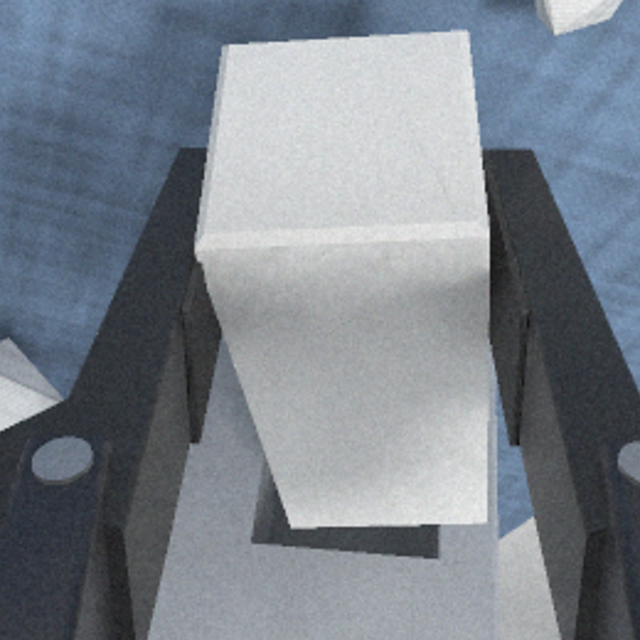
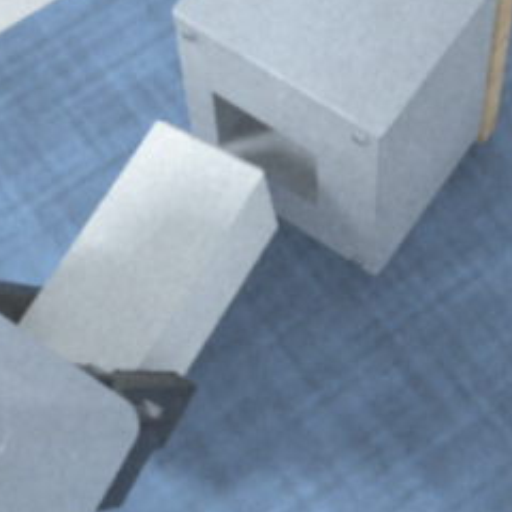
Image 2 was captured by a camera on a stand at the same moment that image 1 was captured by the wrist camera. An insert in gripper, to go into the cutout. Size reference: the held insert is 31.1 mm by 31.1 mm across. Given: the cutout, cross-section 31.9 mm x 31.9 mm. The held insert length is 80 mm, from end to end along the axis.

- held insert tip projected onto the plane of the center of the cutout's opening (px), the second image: [246, 138]
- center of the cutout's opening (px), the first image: [352, 457]
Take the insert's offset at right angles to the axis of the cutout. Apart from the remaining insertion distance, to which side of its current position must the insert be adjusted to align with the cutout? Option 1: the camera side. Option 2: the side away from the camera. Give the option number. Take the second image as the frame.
1
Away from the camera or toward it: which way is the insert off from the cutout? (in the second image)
away
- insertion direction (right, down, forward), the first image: [0.02, 0.67, 0.74]
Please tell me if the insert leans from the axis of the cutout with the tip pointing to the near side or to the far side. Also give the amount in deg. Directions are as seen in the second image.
0 degrees
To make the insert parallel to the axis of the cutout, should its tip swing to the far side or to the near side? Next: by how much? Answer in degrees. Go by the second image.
0 degrees
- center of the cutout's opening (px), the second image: [266, 150]
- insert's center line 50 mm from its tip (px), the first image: [362, 270]
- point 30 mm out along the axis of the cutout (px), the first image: [348, 382]
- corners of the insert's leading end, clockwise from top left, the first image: [306, 360], [465, 355], [478, 518], [299, 522]
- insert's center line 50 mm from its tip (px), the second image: [113, 335]
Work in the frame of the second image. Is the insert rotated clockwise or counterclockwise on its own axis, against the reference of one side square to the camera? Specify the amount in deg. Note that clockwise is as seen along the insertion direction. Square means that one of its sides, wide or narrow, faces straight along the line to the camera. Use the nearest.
counterclockwise, 21 degrees
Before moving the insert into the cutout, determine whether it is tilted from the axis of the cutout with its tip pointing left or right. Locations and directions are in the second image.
left
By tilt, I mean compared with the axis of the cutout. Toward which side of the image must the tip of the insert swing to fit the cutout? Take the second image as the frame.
Right
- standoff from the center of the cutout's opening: 11.0 mm
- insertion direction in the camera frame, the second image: [0.56, -0.72, 0.41]
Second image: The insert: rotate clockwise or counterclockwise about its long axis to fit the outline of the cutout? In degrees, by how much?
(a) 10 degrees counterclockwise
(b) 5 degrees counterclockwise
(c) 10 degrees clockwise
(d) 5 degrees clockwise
d
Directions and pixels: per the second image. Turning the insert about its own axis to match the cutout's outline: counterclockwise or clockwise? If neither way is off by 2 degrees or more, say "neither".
clockwise
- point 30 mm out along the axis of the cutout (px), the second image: [196, 240]
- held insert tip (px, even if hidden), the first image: [387, 434]
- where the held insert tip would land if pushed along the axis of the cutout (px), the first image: [386, 459]
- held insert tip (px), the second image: [221, 170]
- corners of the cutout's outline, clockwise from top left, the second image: [211, 90], [316, 154], [318, 208], [219, 146]
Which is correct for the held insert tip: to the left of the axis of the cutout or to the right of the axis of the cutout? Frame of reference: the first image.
right
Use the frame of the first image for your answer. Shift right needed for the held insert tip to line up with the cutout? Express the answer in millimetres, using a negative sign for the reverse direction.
-6.1
